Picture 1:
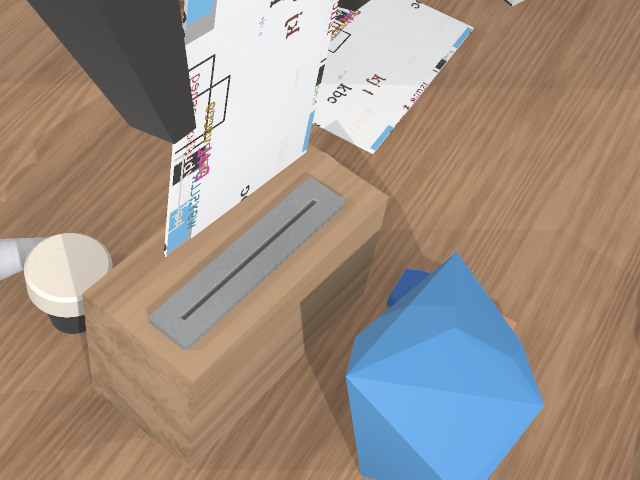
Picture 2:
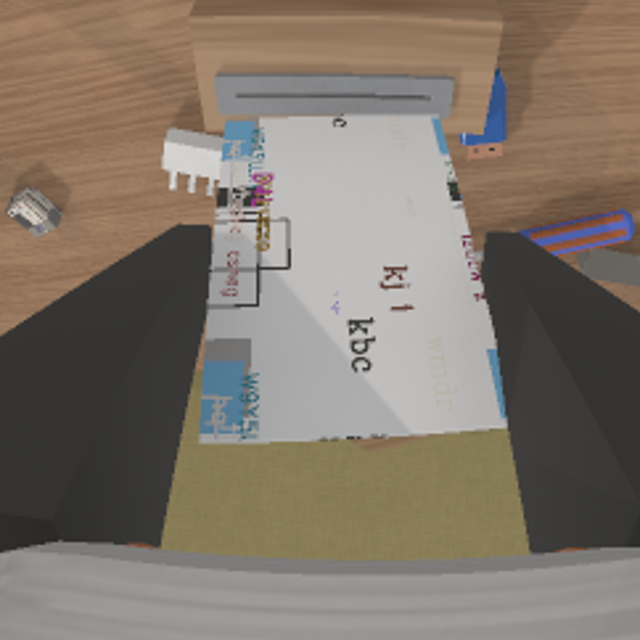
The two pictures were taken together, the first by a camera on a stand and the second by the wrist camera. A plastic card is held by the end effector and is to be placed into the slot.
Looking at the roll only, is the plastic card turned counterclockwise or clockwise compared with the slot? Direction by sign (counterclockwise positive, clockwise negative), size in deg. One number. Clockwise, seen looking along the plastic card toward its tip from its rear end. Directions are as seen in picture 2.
-0.8

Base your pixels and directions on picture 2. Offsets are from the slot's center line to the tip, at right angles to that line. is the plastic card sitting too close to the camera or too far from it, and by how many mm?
too close to the camera, 6 mm

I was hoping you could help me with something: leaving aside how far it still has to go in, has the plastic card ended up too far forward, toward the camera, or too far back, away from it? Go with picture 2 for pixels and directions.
forward

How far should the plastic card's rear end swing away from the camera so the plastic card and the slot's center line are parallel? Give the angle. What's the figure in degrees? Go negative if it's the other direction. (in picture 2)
0.0

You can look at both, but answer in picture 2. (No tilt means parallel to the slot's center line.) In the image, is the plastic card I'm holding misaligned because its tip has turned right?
No

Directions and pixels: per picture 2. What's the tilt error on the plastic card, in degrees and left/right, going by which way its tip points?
4.3° left
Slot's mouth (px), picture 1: (252, 255)
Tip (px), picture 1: (238, 201)
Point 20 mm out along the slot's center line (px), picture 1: (257, 208)
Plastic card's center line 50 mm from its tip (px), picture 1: (262, 49)
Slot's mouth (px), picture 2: (333, 96)
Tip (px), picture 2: (332, 116)
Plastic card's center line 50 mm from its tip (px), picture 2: (345, 272)
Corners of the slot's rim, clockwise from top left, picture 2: (240, 94), (427, 96), (427, 100), (240, 97)
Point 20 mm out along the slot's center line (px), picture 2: (331, 142)
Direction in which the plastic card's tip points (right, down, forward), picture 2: [-0.07, -0.74, 0.67]
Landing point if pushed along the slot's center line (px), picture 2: (334, 77)
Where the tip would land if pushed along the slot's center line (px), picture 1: (235, 242)

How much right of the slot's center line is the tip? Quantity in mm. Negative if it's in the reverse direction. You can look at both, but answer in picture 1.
-5

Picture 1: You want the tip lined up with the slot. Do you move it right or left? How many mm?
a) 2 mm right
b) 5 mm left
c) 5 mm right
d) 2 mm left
c
